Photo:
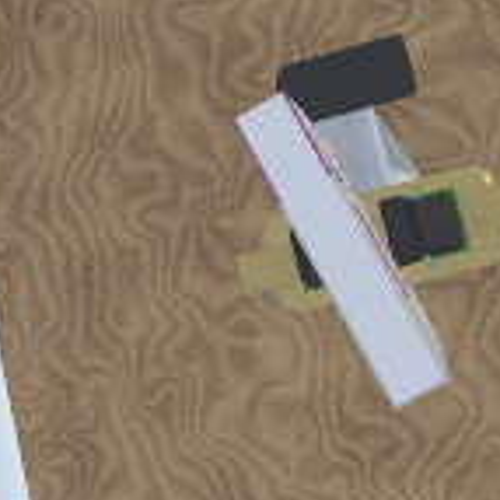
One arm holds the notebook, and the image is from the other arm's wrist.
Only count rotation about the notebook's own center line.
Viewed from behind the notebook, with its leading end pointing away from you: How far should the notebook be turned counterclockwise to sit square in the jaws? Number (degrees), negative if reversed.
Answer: 15
